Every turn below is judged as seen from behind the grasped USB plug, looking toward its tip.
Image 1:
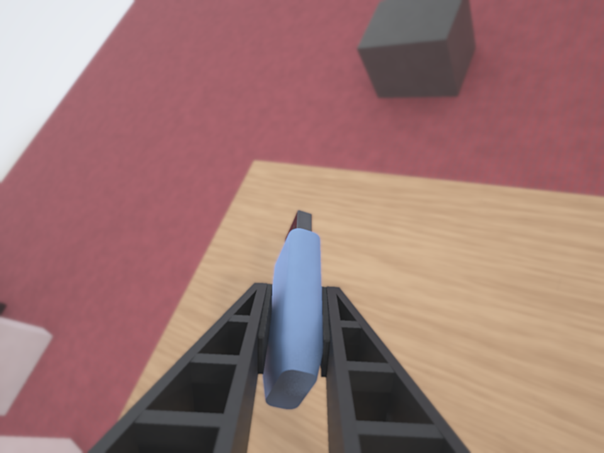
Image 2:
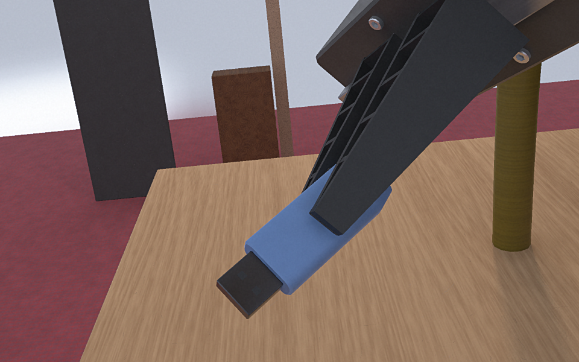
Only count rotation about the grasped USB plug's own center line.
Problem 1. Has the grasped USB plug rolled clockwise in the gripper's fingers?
yes
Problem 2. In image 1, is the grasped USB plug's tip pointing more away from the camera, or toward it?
away
